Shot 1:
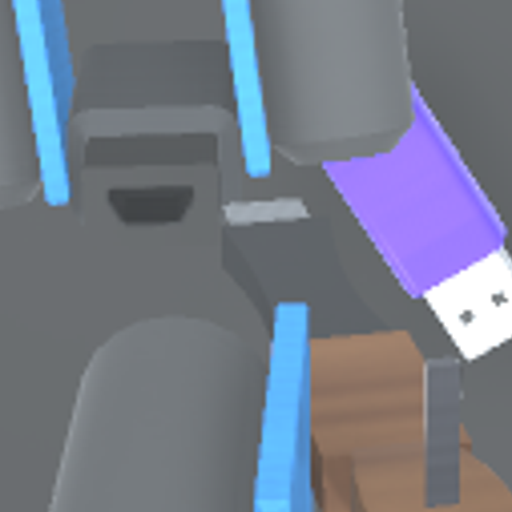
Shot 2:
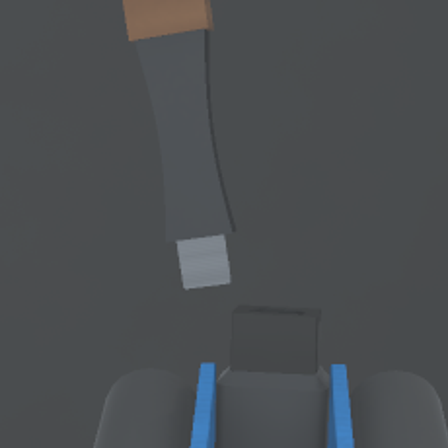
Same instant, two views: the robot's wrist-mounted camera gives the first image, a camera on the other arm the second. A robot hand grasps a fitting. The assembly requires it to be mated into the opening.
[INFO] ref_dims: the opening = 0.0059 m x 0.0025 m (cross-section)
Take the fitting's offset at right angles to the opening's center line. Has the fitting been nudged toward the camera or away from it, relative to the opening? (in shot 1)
Toward it
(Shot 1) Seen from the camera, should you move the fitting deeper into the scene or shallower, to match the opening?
Deeper
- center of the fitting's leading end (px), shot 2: (208, 285)
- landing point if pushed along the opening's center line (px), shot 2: (208, 307)
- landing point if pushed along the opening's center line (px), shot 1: (261, 201)
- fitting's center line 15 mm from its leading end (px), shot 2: (187, 140)
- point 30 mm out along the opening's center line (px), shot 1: (135, 393)
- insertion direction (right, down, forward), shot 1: [-0.02, -0.52, 0.85]
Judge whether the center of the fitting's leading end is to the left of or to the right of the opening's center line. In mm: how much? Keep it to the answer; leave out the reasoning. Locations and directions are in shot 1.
right, 7.5 mm
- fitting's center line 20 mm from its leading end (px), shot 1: (320, 330)
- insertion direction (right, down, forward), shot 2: [-0.03, 0.94, 0.33]
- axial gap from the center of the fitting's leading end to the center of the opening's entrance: 2.4 mm
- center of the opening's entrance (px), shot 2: (277, 310)
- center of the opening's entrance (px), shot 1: (151, 206)
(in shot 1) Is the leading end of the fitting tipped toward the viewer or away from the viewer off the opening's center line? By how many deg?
away, 0.9°
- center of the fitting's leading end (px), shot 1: (261, 214)
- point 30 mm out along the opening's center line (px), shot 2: (289, 9)
